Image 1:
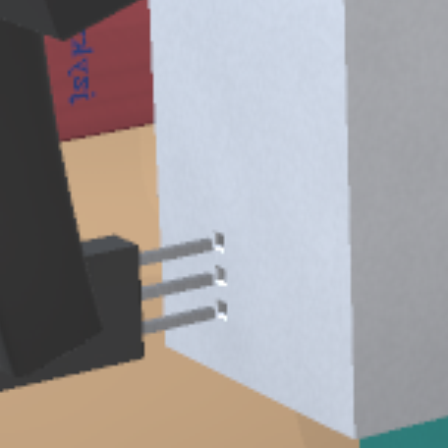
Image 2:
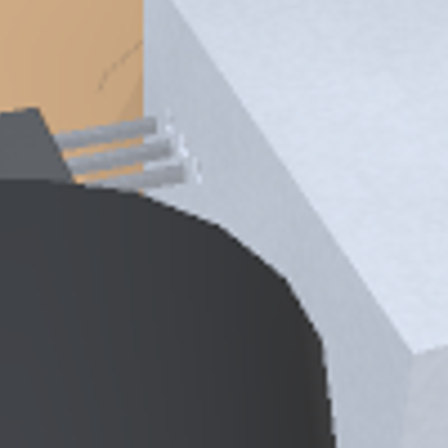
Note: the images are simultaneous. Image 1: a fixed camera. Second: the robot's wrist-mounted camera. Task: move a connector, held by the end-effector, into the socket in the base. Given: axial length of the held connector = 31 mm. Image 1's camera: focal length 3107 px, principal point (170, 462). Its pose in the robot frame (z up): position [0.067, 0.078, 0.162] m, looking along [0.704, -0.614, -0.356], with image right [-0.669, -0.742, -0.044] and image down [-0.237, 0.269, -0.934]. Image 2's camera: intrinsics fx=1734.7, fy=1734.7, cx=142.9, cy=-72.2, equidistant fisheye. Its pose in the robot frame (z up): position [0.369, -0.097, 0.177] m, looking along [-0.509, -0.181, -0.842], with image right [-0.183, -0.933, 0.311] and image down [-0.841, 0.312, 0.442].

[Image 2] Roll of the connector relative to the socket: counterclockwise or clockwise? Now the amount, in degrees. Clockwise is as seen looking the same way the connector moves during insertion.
0°
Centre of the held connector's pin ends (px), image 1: (211, 278)
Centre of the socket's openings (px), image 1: (220, 275)
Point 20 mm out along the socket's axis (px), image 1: (42, 315)
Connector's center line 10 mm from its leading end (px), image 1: (123, 297)
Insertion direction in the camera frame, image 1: [0.86, -0.22, 0.46]
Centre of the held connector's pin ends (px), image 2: (169, 148)
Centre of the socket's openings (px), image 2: (183, 145)
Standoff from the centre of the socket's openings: 1.1 mm
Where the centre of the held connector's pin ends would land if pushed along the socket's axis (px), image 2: (183, 146)
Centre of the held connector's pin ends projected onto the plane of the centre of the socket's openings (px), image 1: (221, 276)
